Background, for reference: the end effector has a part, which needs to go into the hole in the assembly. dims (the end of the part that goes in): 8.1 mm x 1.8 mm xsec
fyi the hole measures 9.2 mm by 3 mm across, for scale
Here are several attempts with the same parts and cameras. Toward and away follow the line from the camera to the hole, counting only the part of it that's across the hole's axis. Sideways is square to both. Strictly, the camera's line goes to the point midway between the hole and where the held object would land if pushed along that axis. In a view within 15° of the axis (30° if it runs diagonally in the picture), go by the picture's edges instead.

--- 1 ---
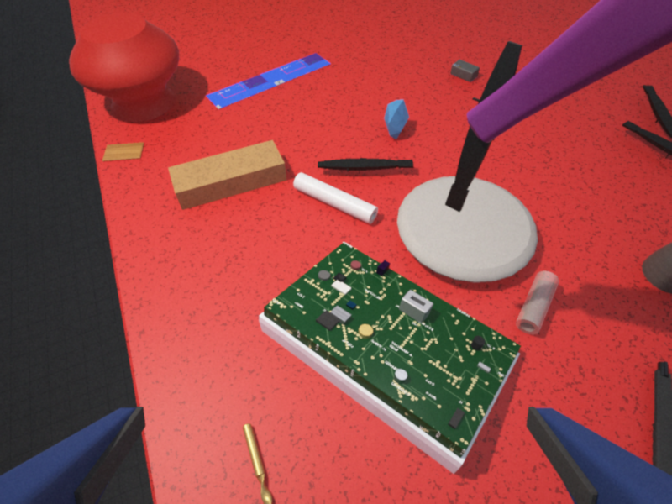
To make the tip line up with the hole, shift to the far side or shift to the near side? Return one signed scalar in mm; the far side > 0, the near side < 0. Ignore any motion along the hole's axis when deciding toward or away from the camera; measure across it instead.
0.0

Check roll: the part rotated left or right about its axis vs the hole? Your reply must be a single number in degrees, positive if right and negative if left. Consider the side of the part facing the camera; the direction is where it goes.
0

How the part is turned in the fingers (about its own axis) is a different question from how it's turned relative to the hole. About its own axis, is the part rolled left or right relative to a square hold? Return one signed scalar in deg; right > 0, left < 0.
0

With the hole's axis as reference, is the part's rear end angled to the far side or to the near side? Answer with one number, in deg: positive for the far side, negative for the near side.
0
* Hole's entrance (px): (417, 300)
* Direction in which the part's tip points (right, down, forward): [-0.12, 0.73, 0.68]

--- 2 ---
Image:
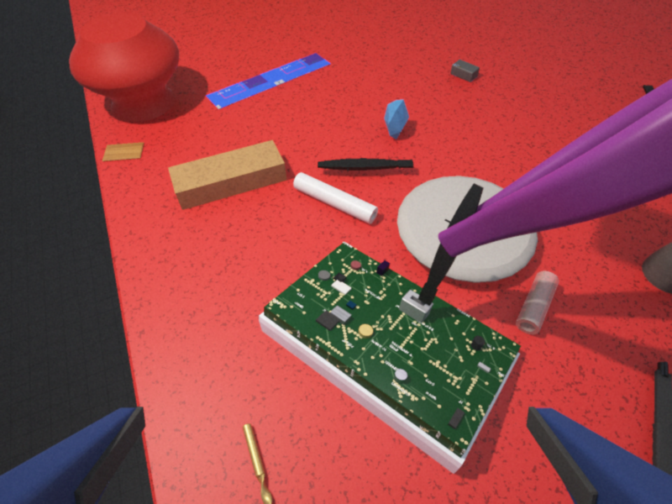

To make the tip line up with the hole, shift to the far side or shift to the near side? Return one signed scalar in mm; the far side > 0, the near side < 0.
1.0

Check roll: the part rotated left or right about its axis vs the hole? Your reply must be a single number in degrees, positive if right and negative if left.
0

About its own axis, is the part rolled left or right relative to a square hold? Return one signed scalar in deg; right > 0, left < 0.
0

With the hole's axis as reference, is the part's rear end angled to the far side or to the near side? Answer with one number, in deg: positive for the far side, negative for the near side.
11
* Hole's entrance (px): (417, 300)
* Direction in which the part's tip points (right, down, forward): [-0.24, 0.81, 0.54]

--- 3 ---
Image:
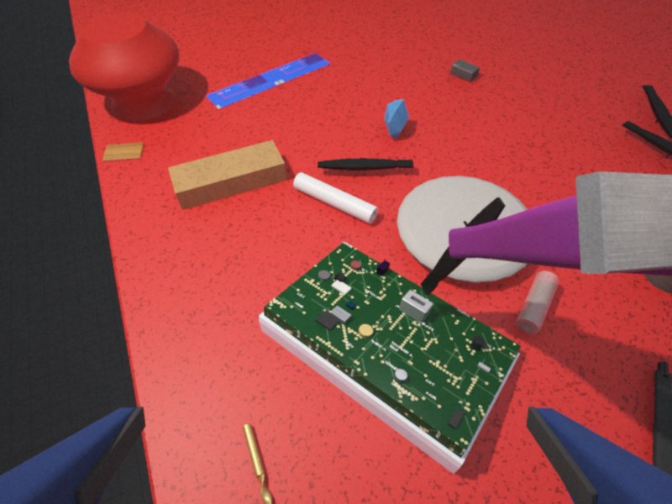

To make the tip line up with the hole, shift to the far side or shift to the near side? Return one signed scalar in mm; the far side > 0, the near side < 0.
-2.1

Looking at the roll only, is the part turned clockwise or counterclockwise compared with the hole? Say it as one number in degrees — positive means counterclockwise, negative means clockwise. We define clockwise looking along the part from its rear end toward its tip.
-30

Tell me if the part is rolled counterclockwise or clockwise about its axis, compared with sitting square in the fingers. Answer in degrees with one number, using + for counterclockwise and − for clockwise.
5

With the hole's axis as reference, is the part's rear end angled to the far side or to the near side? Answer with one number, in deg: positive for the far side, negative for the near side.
-4
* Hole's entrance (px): (417, 300)
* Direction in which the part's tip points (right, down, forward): [-0.30, 0.58, 0.75]

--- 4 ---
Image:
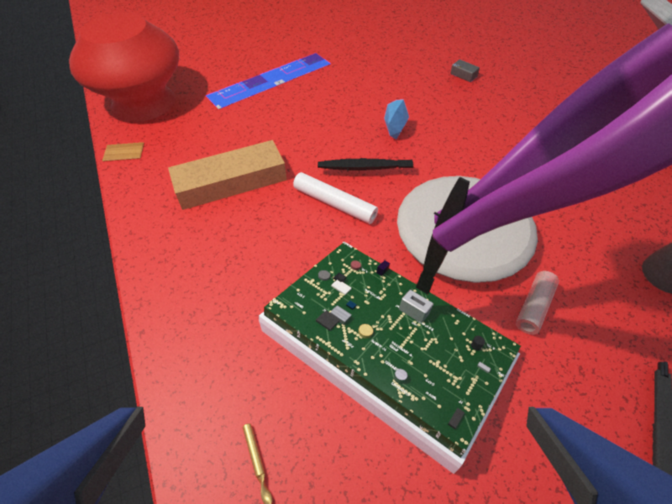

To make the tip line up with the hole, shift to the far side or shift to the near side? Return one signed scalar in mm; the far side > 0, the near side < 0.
-0.4

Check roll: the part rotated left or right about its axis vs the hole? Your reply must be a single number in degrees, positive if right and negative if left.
0

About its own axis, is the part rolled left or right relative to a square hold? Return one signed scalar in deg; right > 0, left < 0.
-23

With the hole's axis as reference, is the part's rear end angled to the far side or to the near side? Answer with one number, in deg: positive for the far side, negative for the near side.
0
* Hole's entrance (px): (417, 300)
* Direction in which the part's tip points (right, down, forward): [-0.12, 0.73, 0.68]

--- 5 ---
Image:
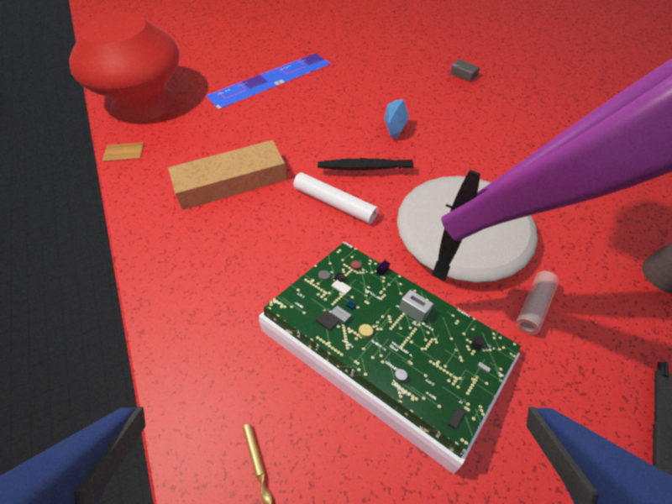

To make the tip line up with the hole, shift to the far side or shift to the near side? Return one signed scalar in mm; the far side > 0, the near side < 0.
-11.7

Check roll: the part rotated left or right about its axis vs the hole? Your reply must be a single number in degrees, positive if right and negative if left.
5

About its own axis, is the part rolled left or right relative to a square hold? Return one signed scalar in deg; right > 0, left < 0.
5

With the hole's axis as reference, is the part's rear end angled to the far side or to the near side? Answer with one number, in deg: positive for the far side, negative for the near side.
-6
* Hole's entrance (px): (417, 300)
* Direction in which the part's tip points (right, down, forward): [-0.05, 0.68, 0.73]

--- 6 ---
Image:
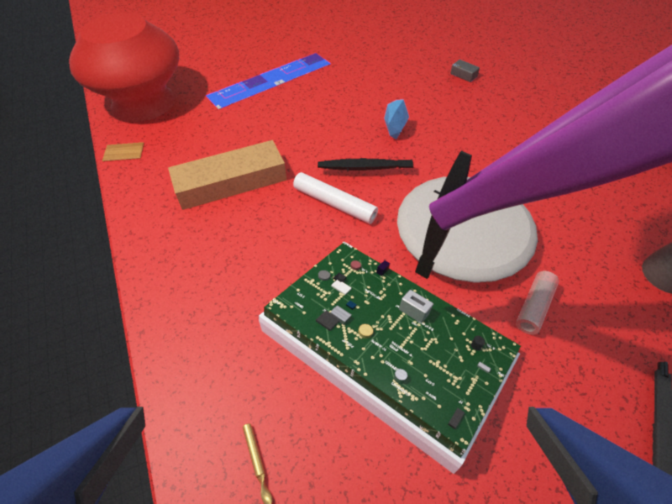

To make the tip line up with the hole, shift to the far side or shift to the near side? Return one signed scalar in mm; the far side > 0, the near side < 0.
3.1

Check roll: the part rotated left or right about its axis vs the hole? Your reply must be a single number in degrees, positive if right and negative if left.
0

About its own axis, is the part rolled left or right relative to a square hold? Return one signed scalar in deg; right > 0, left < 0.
0

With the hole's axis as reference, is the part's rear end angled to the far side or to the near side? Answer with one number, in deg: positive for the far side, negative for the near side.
0
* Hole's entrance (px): (417, 300)
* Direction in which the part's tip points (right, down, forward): [-0.12, 0.73, 0.68]

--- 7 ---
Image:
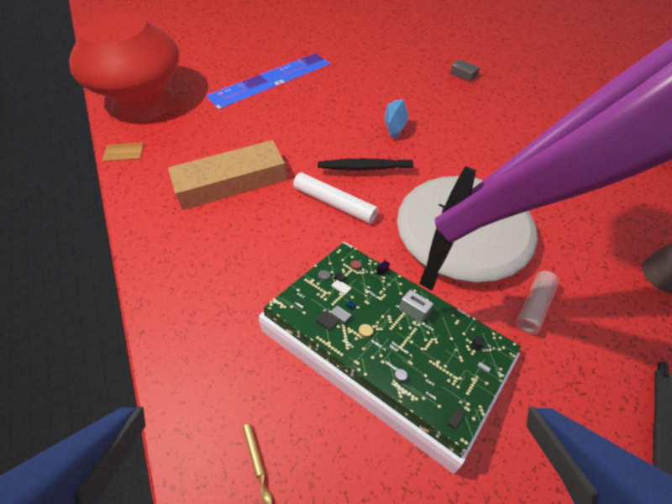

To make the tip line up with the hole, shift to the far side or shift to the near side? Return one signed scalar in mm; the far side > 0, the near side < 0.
1.5

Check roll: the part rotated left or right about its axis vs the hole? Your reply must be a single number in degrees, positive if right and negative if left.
1

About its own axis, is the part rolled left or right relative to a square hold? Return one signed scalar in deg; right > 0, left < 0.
-6

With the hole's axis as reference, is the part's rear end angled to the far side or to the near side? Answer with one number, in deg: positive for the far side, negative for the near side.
2
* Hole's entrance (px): (417, 300)
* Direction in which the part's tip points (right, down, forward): [-0.13, 0.75, 0.64]

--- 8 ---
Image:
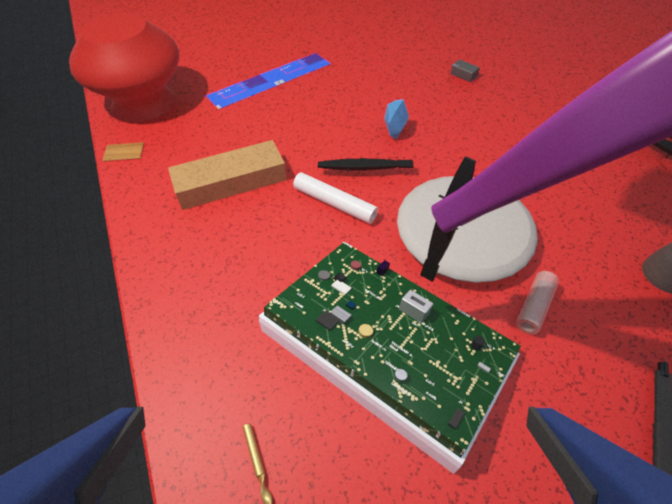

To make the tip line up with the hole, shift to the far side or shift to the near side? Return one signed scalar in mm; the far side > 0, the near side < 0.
0.2

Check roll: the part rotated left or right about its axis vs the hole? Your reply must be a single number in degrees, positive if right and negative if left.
0

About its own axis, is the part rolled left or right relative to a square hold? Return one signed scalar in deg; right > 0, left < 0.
11

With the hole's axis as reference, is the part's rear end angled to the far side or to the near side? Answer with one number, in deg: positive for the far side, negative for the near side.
0
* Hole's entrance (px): (417, 300)
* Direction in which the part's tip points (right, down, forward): [-0.11, 0.73, 0.67]
